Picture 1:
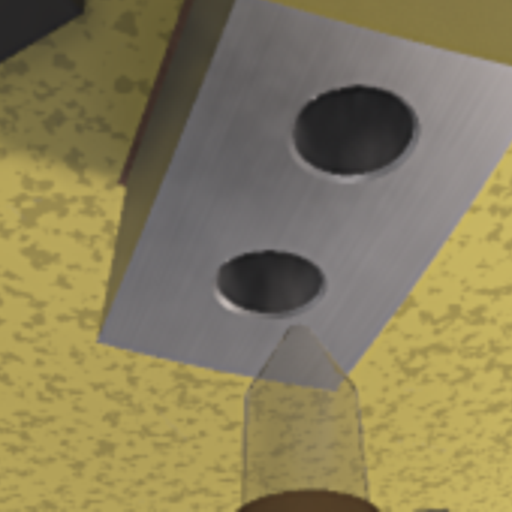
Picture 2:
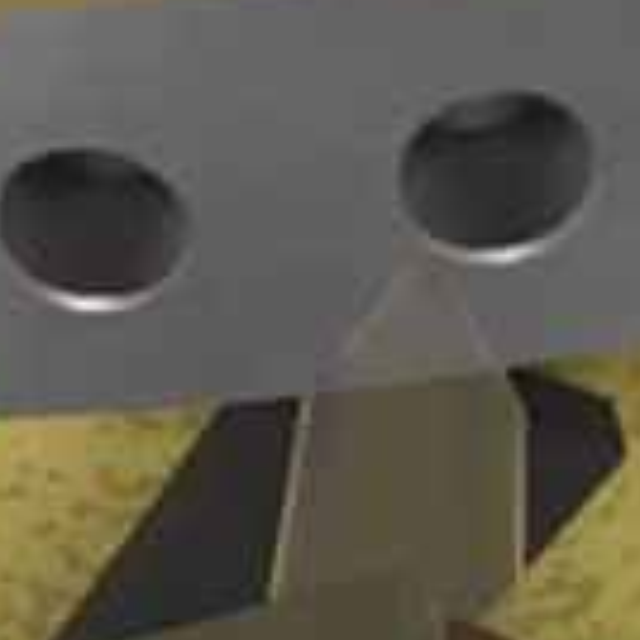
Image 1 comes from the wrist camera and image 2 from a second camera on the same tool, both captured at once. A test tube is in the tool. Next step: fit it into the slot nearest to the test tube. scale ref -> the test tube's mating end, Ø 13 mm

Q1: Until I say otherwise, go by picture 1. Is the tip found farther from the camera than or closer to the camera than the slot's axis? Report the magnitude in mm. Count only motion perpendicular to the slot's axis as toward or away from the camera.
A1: 5.3 mm closer

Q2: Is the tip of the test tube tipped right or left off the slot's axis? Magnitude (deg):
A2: 0°

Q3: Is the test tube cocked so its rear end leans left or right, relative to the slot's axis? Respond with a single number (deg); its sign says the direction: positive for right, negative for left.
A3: 0

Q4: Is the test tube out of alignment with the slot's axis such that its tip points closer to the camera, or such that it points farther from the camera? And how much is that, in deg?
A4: 8° farther

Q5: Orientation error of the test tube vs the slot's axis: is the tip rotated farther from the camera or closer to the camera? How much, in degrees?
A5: 8° farther
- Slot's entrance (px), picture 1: [269, 286]
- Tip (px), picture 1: [299, 333]
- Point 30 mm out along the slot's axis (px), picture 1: [268, 473]
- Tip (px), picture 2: [423, 284]
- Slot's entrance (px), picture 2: [498, 180]
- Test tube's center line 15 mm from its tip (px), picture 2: [408, 464]
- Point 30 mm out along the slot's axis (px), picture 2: [563, 492]
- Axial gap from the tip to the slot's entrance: 12.2 mm
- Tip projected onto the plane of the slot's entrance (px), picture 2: [409, 174]
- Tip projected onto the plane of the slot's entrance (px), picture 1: [297, 262]
